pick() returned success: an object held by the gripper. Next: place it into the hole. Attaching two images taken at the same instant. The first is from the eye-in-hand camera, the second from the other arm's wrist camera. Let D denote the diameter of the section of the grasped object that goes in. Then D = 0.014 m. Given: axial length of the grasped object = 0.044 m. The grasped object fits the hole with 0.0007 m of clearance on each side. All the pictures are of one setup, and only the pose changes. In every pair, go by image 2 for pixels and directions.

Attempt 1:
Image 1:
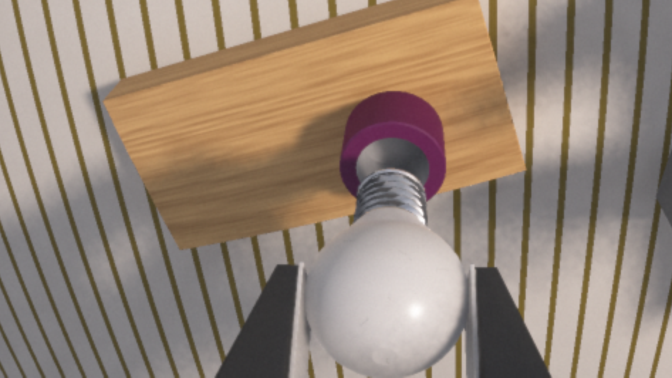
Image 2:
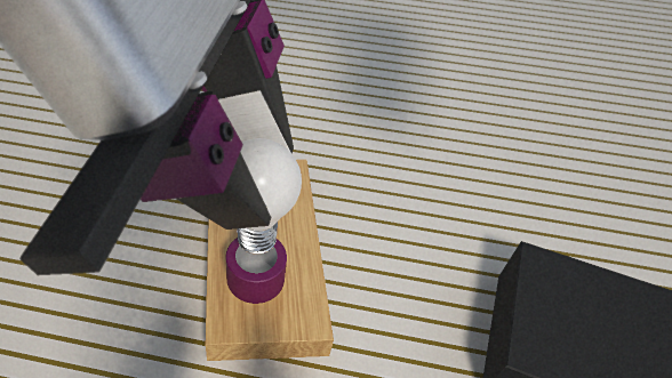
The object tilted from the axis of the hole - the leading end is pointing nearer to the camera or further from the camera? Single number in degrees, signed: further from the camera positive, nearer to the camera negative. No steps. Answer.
0
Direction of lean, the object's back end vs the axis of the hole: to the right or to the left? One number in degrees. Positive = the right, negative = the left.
0
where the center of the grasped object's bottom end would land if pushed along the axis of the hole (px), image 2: x=256, y=255

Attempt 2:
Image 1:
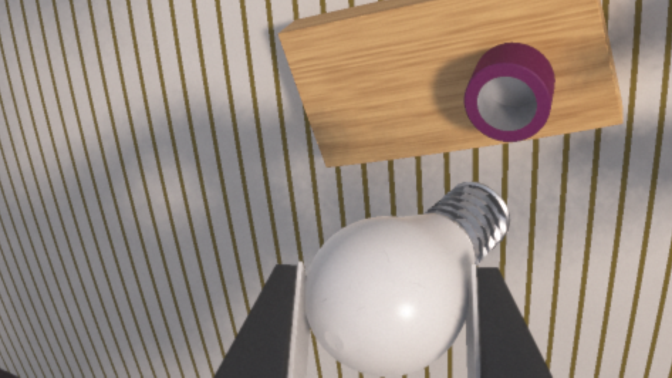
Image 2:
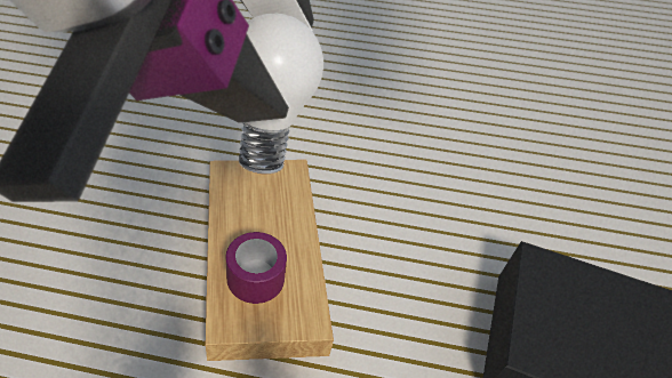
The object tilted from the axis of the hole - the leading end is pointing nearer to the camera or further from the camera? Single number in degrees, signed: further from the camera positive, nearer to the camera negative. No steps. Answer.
-19
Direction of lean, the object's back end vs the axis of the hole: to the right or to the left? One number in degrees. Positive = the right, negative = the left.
5
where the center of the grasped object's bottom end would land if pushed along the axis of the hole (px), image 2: x=257, y=260
